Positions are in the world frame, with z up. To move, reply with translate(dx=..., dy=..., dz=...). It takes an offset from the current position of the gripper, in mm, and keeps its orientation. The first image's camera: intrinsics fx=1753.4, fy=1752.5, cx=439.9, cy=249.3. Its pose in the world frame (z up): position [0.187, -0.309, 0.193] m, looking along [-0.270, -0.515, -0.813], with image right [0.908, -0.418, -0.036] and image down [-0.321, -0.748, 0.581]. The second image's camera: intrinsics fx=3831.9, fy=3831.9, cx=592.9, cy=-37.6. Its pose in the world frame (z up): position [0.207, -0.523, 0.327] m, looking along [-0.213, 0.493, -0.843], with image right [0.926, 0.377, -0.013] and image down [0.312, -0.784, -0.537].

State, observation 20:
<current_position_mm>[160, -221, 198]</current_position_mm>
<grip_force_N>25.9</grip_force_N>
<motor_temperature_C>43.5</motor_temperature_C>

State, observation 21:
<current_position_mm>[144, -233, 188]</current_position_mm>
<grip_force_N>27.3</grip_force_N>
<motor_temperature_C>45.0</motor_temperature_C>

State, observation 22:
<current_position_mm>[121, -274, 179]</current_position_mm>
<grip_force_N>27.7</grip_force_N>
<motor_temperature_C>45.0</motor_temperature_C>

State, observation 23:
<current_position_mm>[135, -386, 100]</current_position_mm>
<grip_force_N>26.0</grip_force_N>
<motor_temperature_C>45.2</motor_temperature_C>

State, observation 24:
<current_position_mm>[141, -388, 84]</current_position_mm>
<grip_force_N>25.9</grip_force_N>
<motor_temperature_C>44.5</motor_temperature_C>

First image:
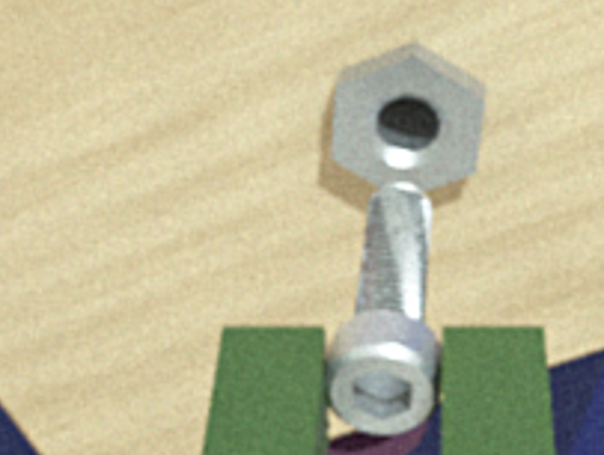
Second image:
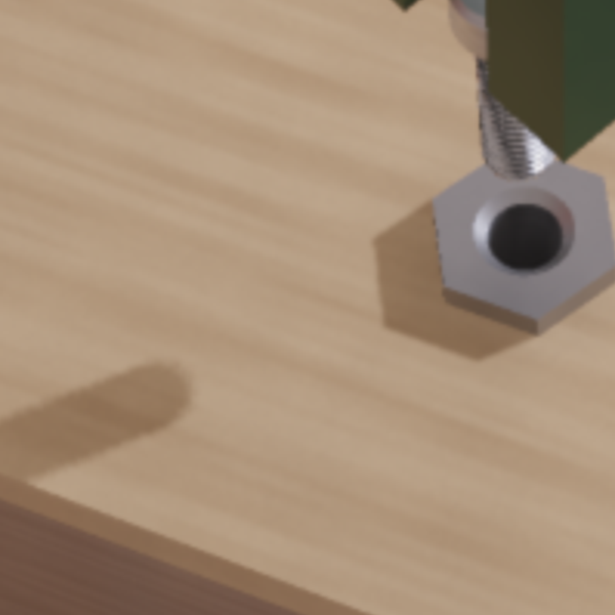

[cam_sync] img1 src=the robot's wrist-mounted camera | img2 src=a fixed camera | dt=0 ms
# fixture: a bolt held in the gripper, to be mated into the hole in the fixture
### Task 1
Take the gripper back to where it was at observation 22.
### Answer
translate(dx=-20, dy=114, dz=95)
